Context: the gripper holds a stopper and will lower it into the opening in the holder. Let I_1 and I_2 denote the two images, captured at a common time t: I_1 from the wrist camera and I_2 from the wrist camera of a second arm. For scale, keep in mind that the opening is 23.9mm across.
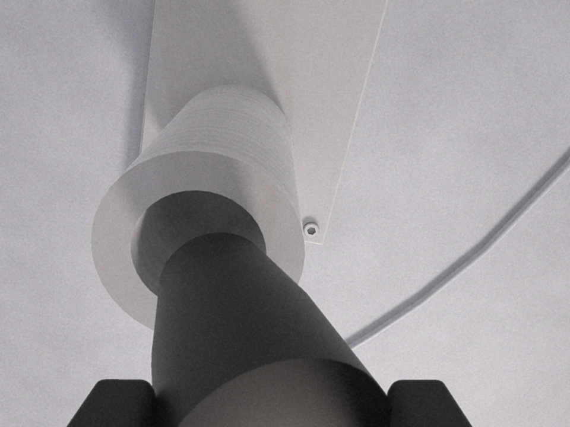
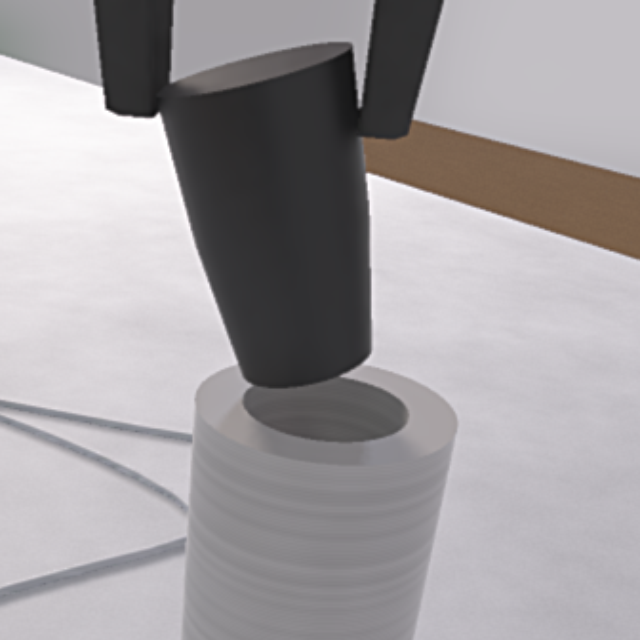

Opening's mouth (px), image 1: (198, 253)
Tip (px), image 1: (216, 283)
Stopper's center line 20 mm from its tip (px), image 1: (242, 353)
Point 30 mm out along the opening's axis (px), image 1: (164, 365)
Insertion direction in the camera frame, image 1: [-0.02, -0.38, 0.92]
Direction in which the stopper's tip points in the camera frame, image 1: [-0.30, -0.35, 0.89]
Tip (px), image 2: (306, 359)
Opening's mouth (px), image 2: (325, 405)
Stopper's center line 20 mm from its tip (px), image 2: (280, 219)
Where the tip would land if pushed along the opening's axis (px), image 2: (302, 395)
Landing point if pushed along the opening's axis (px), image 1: (219, 268)
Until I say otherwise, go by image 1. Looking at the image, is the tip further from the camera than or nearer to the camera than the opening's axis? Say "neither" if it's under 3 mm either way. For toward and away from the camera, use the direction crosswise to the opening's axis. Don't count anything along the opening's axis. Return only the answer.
neither
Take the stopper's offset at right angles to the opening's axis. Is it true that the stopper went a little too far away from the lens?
Yes
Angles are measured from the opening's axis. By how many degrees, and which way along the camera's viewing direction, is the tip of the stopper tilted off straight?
6° away from the camera
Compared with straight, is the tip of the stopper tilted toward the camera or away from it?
The tip is tilted 6° away from the camera.
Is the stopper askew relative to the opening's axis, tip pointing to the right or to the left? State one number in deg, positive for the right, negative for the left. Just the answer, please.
-15
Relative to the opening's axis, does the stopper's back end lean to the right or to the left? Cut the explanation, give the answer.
Right
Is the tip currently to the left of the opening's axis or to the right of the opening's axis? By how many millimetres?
4.2 mm right
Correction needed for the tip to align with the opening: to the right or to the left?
Left
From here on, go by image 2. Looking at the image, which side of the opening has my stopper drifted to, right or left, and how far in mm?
Left, 3.5 mm
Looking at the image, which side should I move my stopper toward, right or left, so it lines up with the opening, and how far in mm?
Right, 3.5 mm
